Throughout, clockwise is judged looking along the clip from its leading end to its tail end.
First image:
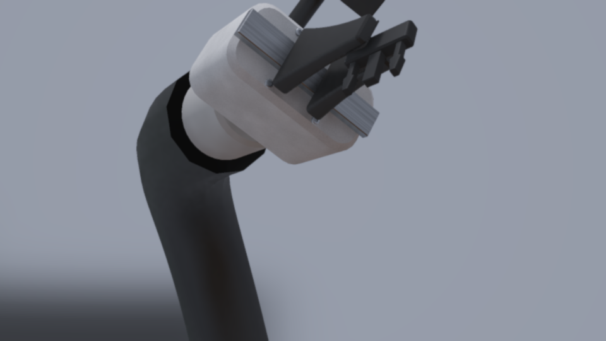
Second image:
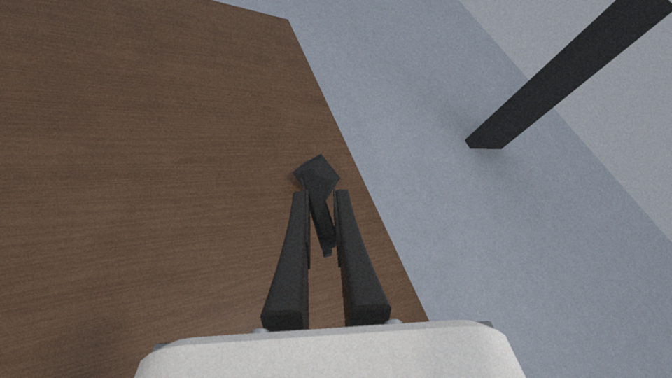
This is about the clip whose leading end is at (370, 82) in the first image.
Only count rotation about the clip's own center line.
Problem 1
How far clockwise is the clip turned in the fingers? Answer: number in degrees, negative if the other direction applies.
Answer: 13
